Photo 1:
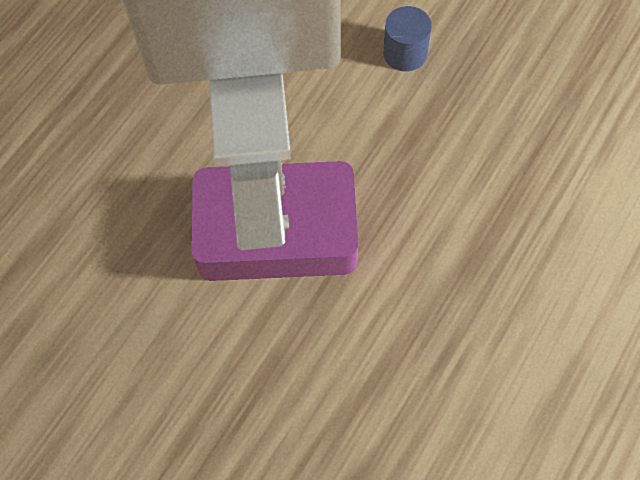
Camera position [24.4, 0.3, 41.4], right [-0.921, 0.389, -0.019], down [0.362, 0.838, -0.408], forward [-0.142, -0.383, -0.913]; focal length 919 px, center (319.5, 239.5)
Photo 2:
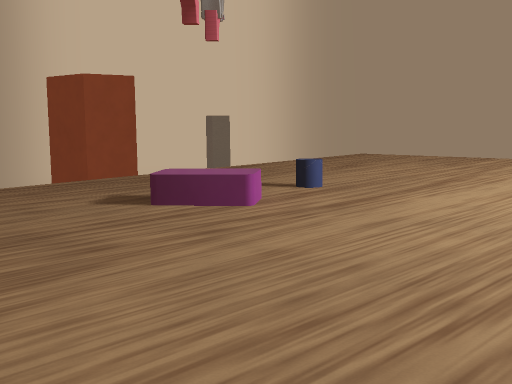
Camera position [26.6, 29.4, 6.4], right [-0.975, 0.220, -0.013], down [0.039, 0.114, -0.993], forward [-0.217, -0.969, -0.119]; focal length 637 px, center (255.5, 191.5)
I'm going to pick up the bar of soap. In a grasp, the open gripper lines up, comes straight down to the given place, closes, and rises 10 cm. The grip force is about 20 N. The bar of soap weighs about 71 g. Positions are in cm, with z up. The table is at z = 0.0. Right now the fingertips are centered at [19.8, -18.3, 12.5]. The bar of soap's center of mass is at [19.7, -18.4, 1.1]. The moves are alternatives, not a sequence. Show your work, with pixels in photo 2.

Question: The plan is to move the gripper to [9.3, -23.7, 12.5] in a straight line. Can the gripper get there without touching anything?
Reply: Path of the gripper's tip: [202, 33] to [315, 43]
Height above the table: 12.5 cm to 12.5 cm
Nothing is in the way.
Answer: Yes.

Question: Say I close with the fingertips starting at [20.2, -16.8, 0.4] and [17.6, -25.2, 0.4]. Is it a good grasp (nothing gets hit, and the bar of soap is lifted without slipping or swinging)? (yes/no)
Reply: Open fingertips: [204, 199] and [220, 186]
Their height above the table: 0.4 cm
Way in: a finger hits the bar of soap at [197, 174].
Answer: no
